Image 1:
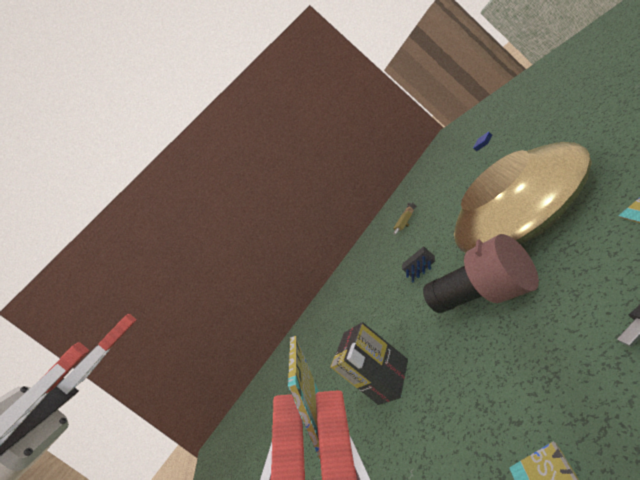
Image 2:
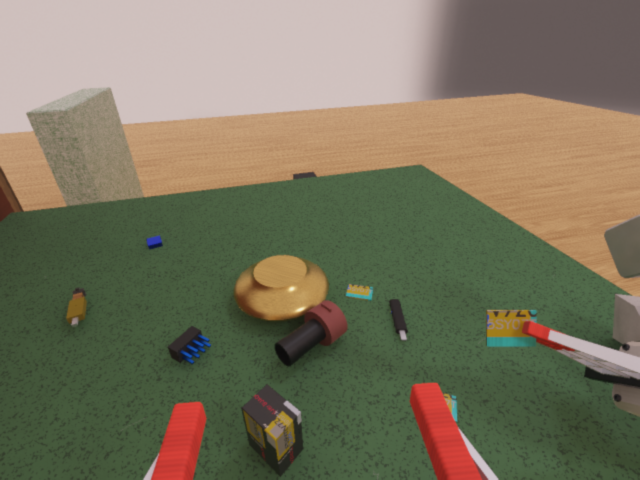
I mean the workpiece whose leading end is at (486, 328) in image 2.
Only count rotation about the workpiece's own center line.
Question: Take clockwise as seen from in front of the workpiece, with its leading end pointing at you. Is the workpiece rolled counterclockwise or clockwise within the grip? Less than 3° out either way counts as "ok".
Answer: Clockwise

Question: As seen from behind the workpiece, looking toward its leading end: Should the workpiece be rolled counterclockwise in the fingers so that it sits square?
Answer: No

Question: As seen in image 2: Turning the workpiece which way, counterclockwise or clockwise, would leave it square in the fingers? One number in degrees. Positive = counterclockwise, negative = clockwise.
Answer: 17.9

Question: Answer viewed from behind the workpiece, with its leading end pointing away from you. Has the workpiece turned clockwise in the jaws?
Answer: No
